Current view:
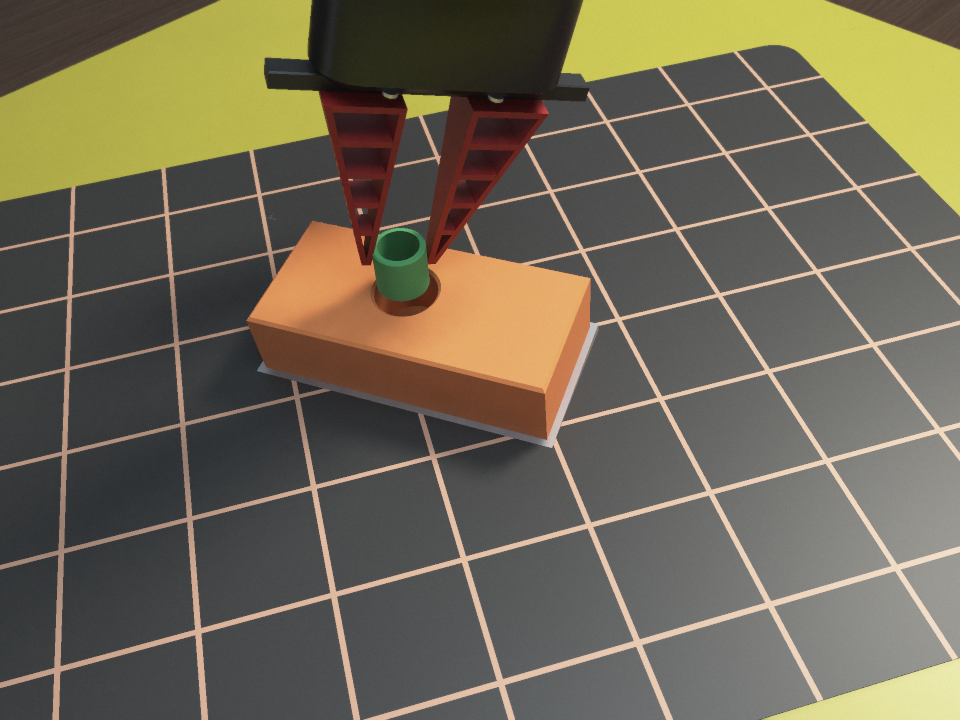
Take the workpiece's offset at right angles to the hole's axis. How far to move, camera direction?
2 mm toward the camera.

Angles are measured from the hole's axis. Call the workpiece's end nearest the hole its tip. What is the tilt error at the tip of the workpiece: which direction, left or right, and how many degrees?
Left, 3°

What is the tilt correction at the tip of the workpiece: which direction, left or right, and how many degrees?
Right, 3°
